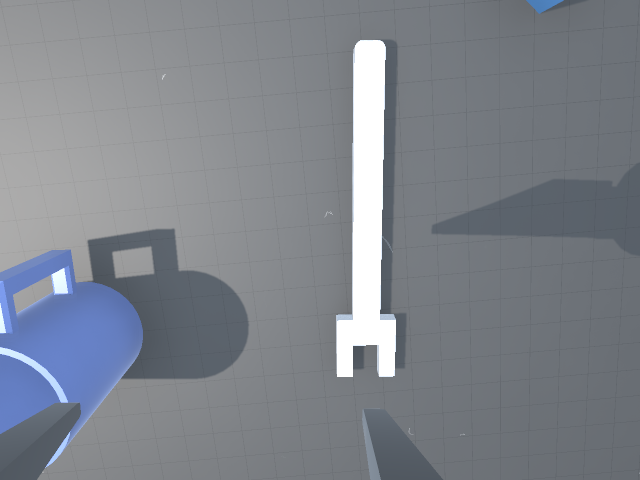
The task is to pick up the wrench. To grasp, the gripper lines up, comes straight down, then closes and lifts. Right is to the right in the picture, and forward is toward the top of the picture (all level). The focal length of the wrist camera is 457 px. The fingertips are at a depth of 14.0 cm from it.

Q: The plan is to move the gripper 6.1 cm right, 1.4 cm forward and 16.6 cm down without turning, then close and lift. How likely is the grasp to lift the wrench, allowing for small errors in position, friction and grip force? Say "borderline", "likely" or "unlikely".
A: borderline
